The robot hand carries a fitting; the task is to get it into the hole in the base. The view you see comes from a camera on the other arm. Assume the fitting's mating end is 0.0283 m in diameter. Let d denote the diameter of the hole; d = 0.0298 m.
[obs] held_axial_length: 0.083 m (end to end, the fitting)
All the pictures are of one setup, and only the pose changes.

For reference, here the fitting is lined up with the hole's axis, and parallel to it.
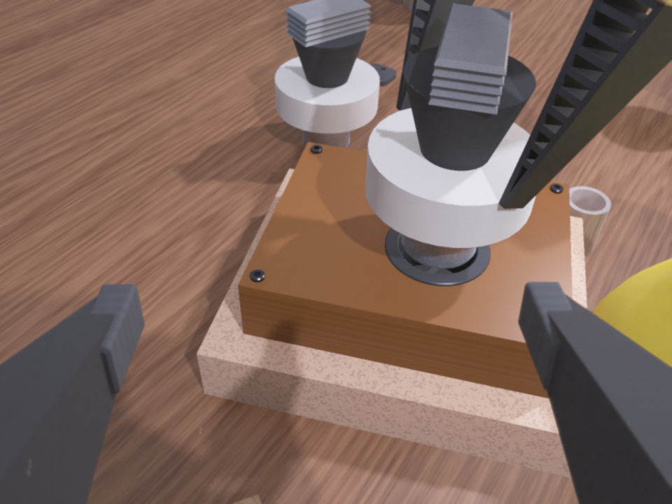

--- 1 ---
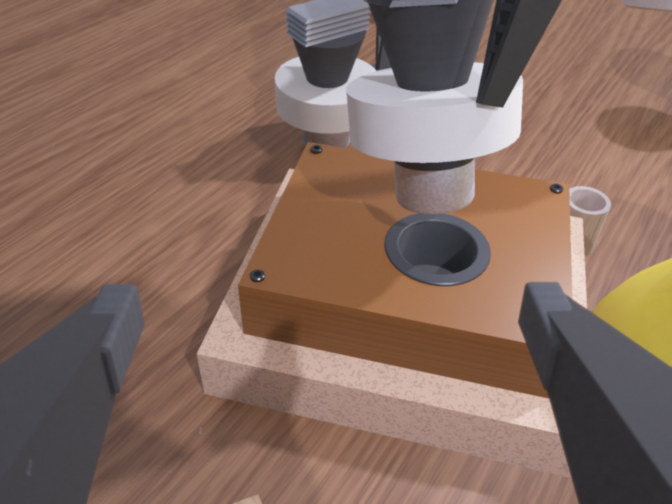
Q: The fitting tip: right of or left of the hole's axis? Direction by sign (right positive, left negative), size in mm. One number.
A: -4
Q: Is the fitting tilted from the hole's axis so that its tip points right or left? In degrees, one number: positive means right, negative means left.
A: 10
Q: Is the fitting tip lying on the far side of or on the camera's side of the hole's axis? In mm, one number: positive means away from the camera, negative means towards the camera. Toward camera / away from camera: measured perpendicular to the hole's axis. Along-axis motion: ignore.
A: 5
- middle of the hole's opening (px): (437, 245)
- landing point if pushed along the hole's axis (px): (428, 235)

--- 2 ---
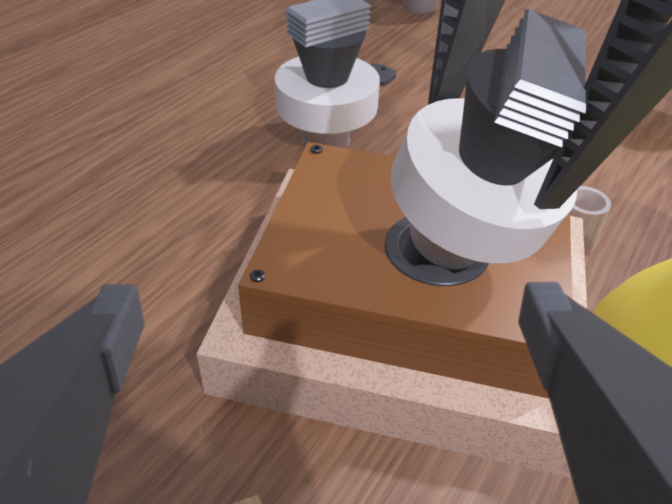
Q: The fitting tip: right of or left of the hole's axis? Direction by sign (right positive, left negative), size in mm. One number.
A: 2
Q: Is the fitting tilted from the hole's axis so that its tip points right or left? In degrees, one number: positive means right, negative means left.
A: -14
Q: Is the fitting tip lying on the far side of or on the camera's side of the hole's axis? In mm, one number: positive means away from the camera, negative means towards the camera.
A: -1
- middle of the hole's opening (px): (437, 245)
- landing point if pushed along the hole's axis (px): (443, 248)

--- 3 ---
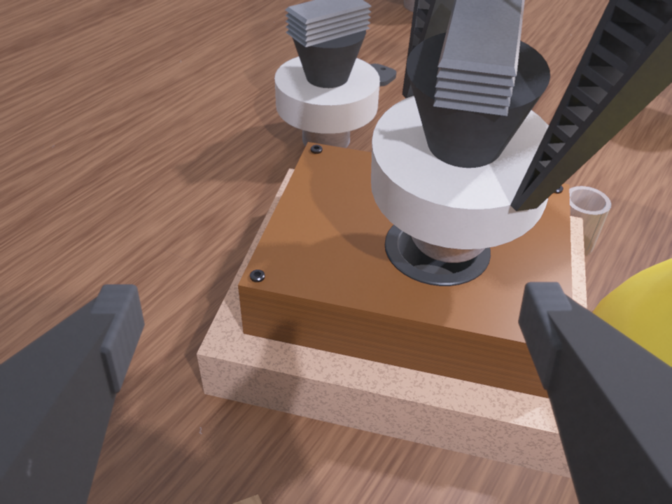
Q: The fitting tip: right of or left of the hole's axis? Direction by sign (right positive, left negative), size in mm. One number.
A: 3
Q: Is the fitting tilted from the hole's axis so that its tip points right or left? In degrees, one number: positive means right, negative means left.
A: 1
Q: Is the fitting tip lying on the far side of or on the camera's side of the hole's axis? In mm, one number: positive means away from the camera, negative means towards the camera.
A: -4
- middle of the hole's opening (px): (437, 245)
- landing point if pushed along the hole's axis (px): (445, 254)

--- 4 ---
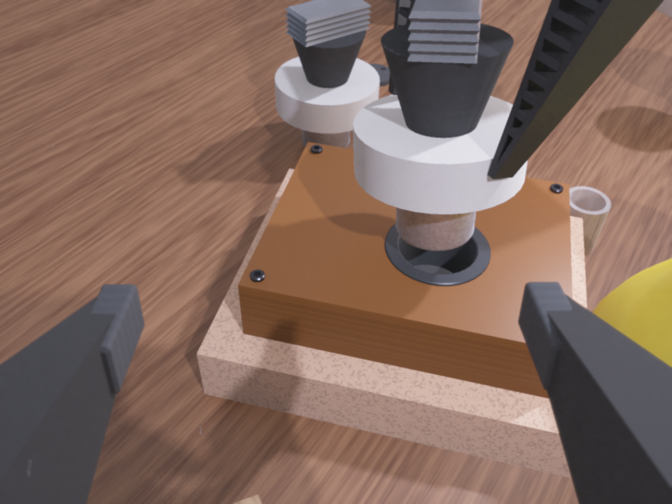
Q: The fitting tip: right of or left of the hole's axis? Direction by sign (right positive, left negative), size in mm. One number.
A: -2
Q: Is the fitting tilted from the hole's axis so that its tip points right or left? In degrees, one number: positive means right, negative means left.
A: 5
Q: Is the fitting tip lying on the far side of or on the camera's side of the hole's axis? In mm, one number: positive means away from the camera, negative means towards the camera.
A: -2
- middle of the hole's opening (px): (437, 245)
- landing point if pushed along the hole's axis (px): (431, 247)

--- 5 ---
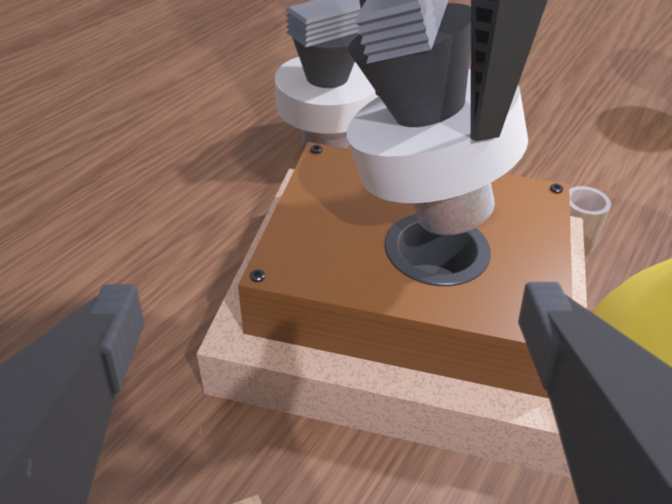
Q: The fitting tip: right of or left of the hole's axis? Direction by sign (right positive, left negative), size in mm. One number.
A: 4
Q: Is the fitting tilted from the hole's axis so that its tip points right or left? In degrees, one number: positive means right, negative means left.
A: 21
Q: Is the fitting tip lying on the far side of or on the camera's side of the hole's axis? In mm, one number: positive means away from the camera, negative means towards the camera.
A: 4
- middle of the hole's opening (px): (437, 245)
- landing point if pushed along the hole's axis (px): (450, 240)

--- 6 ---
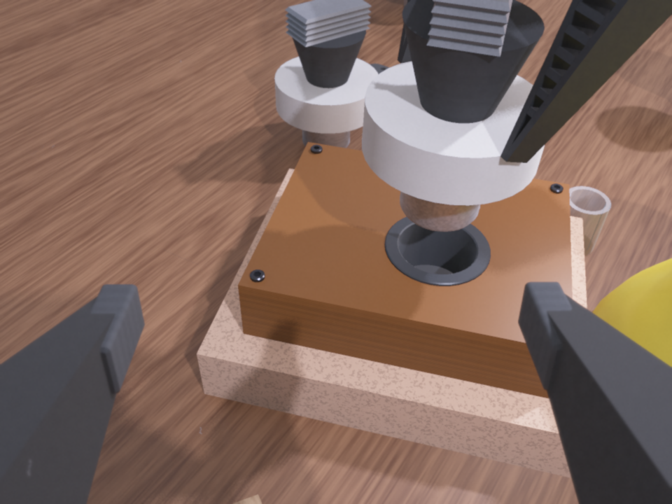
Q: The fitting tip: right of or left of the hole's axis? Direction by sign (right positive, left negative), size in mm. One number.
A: -2
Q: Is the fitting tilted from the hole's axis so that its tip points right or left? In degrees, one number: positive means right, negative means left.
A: 0
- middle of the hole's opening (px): (437, 245)
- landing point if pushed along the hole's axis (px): (431, 245)

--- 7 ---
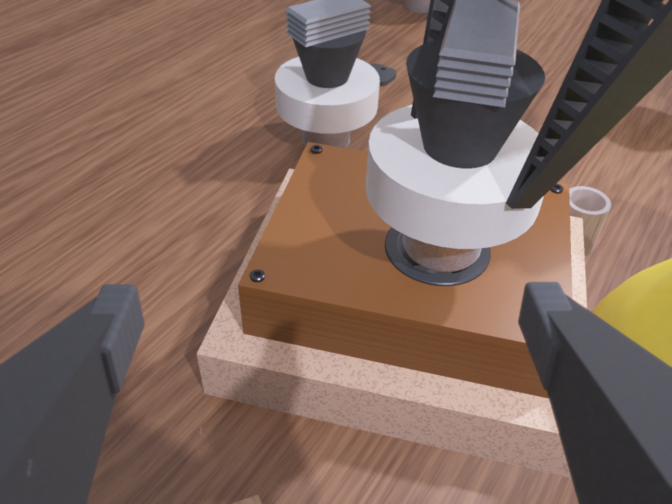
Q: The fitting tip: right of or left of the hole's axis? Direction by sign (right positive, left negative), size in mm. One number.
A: 1
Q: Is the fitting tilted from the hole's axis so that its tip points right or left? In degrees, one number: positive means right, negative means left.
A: 0
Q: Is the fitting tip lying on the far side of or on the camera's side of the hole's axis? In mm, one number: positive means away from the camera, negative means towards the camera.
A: -7
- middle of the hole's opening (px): (437, 245)
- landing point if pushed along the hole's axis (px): (438, 259)
